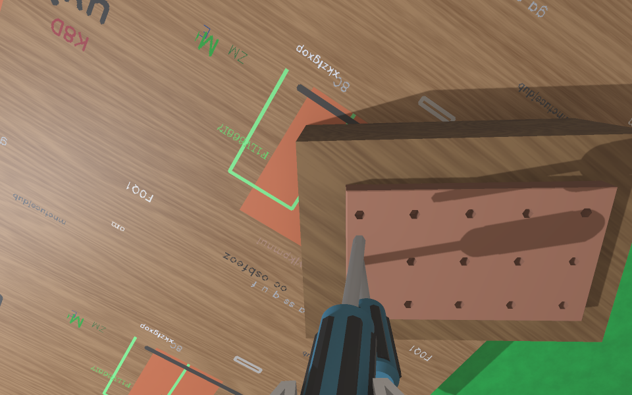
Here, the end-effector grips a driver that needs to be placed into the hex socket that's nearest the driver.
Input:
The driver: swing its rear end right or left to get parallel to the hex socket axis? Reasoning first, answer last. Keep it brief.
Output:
Leading end at (359,239)
50 mm back along its center line: (351,292)
If it were straight, that would be at (366,286)
The difference has a component of 15.4 px left
At about 2.09 px/mm, that's 15.4 / 2.09 = 7.4 mm
Its rear end leans asin(7.4 / 50) = 9° that way, so its leading end points right
Answer: right
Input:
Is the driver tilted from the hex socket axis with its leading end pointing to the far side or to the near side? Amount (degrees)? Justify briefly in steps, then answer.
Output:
Leading end at (359,239)
50 mm back along its center line: (351,292)
If it were straight, that would be at (366,286)
The difference has a component of 5.2 px to the far side
At about 1.79 px/mm, that's 5.2 / 1.79 = 2.9 mm
Its rear end leans asin(2.9 / 50) = 3° that way, so its leading end points to the near side
Answer: near side, 3 deg
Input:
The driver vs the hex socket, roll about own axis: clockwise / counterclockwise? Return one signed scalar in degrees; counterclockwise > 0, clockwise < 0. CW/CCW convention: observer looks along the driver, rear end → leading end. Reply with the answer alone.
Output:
1
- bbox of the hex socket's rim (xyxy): [354, 210, 364, 219]
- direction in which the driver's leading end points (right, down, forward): [0.19, -0.40, 0.90]
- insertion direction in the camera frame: [0.05, -0.33, 0.94]
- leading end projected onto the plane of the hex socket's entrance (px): (355,214)
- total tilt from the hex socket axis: 9 deg
